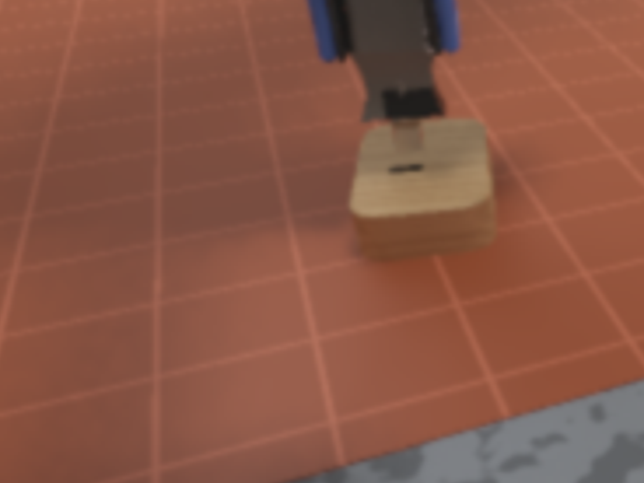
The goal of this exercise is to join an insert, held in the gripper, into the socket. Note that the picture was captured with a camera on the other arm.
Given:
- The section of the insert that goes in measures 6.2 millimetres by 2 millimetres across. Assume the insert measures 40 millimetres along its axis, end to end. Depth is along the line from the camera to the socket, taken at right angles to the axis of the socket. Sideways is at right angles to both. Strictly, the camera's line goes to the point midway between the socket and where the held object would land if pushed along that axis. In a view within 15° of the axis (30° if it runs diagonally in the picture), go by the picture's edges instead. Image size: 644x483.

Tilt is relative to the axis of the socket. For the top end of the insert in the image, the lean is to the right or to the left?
right

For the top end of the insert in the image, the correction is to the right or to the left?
left

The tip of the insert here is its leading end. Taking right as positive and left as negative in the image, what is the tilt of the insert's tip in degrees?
-2.4°

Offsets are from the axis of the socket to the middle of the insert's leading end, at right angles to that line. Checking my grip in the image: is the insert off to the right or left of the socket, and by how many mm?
Right, 1.6 mm

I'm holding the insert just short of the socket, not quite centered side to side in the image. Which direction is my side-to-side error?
Rightward.
